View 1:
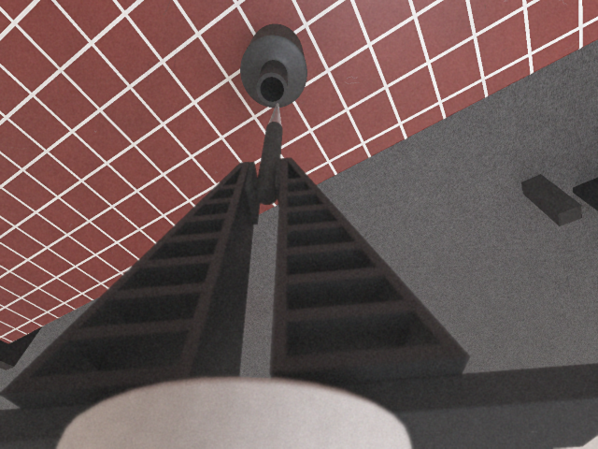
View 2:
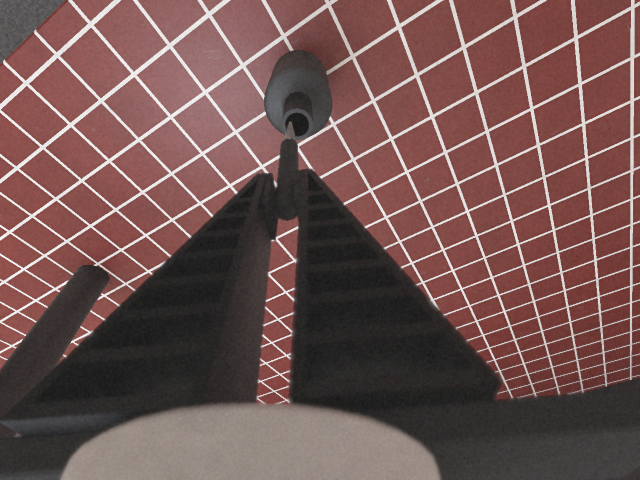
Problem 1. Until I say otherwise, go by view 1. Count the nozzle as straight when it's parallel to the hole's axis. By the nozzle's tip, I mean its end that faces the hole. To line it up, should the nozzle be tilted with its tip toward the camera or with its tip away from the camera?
Tilt it 2° with its tip away from the camera.

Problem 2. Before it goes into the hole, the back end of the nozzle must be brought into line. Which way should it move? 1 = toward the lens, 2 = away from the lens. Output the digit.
1

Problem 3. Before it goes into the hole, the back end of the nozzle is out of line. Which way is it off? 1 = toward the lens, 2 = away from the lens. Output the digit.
2

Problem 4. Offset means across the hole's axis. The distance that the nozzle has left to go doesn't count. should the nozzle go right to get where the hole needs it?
no

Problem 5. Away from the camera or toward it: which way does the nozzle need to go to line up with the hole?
toward
